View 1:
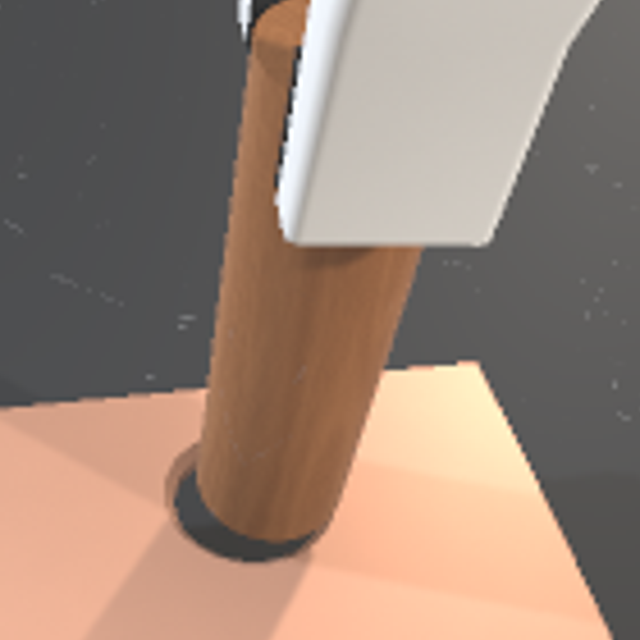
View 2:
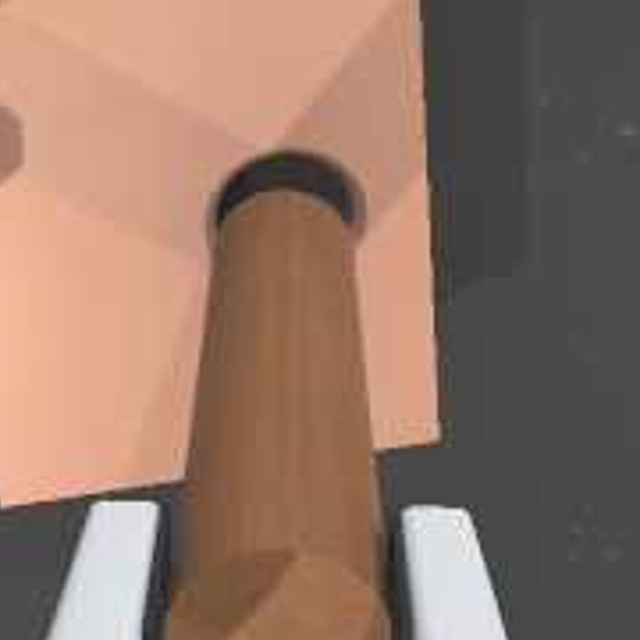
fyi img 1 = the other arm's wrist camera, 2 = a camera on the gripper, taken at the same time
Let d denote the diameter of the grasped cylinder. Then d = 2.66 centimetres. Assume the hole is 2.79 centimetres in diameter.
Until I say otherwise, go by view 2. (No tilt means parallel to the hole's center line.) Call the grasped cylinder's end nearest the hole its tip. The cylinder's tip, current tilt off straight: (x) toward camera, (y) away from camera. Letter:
y
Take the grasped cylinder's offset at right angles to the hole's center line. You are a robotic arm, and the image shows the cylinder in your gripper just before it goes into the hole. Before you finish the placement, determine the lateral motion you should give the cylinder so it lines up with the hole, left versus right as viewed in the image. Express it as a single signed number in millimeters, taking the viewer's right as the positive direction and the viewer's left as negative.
+2.1 mm
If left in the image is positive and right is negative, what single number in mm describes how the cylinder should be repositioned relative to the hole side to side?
-2.1 mm
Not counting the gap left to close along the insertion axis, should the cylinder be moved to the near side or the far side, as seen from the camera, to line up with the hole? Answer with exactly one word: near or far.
near
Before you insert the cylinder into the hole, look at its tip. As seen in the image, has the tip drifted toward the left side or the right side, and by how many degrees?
The right side, 7.7 degrees
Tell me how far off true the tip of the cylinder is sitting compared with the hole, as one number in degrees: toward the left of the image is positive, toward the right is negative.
-7.7°
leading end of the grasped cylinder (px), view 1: (270, 476)
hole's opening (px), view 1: (249, 494)
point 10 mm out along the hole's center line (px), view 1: (254, 458)
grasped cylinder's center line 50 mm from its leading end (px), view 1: (312, 290)
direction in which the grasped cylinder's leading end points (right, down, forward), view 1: [-0.08, 0.60, 0.80]
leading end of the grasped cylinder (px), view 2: (283, 253)
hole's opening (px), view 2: (286, 223)
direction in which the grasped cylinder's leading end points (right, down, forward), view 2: [0.02, -0.35, 0.94]
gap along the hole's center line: 6.6 mm
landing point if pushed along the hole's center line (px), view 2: (279, 236)
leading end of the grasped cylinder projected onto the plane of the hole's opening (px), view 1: (266, 499)
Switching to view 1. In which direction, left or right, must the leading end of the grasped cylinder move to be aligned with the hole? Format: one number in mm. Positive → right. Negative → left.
-3.2
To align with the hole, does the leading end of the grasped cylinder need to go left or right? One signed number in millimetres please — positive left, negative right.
3.2
